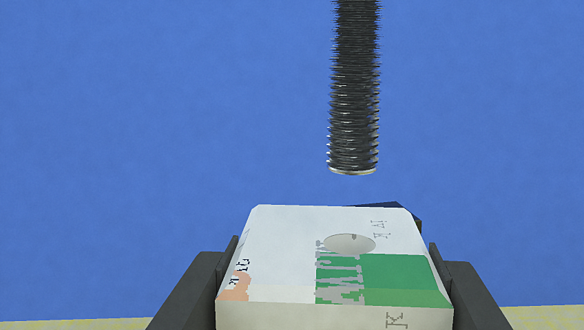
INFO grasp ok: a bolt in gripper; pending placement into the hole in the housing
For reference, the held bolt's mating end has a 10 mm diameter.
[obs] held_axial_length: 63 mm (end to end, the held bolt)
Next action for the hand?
It's lined up and straight, so guide it straight in.
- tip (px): [351, 168]
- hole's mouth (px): [349, 243]
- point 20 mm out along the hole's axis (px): [352, 144]
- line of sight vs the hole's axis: 66.4 deg
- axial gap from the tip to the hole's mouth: 15.4 mm
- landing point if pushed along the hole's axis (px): [349, 243]
